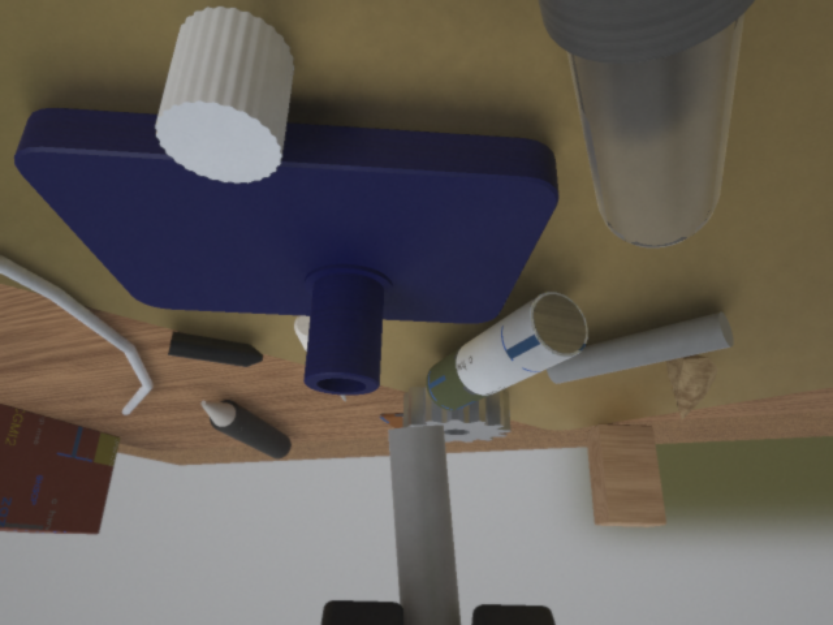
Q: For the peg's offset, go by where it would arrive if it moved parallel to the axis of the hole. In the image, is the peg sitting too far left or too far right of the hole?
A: Right

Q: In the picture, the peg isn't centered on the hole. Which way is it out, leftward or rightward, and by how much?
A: Rightward, 14.9 mm

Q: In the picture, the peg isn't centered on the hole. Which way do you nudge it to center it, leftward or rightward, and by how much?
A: Leftward, 14.9 mm

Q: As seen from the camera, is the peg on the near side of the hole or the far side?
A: near

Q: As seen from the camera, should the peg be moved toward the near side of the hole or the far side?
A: far

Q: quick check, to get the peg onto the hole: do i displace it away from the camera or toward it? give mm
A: away from the camera, 15.4 mm

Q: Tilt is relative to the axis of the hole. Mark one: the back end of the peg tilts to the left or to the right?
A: right

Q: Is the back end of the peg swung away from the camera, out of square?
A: Yes
